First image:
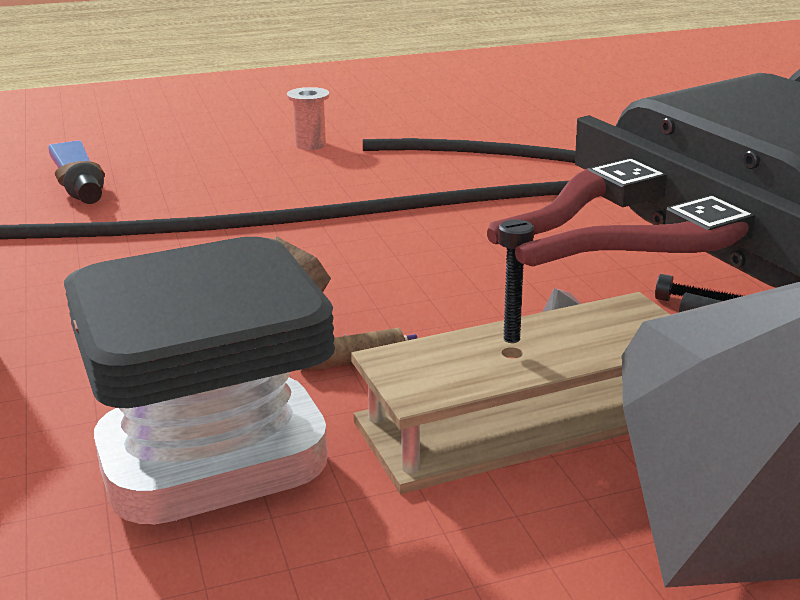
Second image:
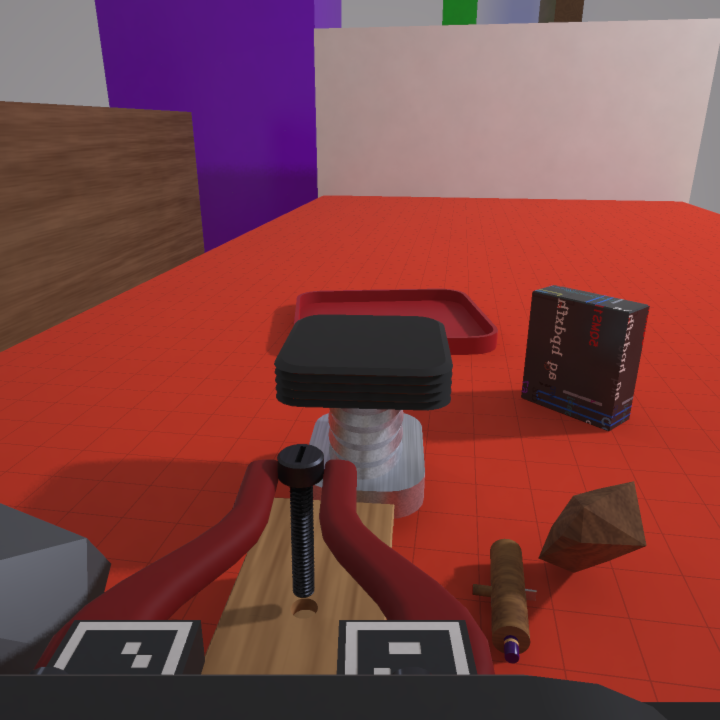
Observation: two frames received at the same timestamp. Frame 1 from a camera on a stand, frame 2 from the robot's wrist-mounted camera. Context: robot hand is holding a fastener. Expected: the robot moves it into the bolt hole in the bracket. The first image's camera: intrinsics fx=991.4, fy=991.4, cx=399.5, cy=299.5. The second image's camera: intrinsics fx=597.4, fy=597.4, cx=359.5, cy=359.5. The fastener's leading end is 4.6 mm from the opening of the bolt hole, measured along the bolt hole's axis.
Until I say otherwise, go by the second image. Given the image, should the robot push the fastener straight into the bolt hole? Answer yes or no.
Yes. It's lined up and straight, so push it straight in.
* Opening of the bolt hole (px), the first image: (512, 352)
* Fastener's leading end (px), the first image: (511, 339)
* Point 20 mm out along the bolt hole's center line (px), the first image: (515, 290)
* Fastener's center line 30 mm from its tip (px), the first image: (515, 242)
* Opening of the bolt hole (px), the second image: (304, 608)
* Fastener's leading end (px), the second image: (303, 590)
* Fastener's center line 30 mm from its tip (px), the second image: (301, 475)
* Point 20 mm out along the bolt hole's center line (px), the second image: (301, 535)
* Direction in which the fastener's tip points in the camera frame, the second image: [-0.02, 0.93, 0.36]
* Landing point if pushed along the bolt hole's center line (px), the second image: (304, 606)
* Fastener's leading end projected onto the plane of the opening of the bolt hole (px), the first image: (510, 353)
